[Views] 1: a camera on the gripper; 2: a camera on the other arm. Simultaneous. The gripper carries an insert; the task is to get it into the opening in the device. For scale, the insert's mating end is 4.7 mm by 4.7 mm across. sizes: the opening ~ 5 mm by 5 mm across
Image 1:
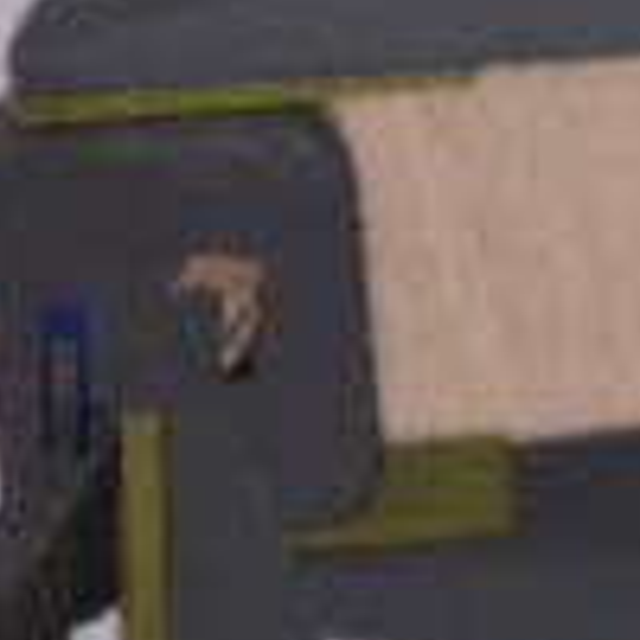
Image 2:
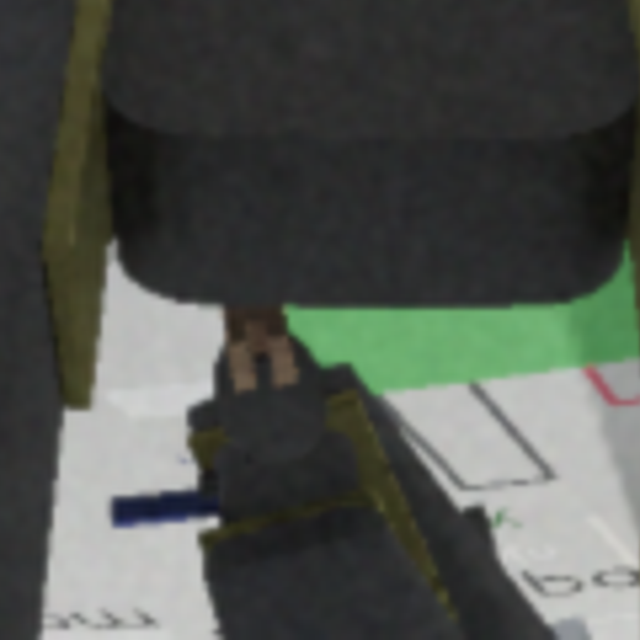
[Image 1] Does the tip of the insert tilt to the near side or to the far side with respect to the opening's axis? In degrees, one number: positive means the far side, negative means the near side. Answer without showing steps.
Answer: -2

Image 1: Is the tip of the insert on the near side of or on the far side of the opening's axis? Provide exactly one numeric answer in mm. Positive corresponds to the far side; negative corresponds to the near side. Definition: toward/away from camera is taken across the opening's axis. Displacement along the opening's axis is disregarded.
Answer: -9.5

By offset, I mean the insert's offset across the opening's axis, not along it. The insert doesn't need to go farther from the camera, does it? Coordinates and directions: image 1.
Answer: Yes, it does.

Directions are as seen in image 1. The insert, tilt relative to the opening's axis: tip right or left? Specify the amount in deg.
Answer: 20° right

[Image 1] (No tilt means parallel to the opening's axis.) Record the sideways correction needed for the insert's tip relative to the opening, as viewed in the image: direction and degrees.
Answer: Left, 20°
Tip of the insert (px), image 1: (227, 286)
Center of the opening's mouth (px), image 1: (223, 352)
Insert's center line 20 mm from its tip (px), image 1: (144, 413)
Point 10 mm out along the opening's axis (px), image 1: (232, 403)
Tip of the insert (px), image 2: (253, 314)
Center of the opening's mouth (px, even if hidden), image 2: (383, 207)
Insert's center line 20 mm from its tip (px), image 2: (275, 421)
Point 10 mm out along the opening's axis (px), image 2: (382, 306)
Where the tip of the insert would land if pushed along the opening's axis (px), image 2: (250, 210)
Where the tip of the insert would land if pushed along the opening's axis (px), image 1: (217, 237)

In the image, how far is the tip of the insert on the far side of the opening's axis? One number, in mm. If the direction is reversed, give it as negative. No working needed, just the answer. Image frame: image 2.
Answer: -0.3
